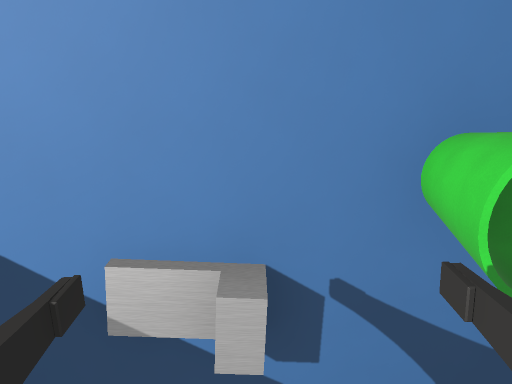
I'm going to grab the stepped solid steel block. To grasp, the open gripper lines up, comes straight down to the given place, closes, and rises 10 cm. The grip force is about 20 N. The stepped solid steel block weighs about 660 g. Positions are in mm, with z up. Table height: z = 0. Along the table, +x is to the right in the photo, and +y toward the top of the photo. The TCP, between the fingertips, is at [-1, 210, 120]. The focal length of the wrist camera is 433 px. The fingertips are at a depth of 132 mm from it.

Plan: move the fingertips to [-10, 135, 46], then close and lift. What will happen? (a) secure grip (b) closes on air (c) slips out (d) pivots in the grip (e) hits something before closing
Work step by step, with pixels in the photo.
Open fingertips: [134, 355] and [345, 348]
Their height above the table: 46 mm
Way in: clear.
Between the pads: nothing. They close 3 mm short of it.
Answer: b
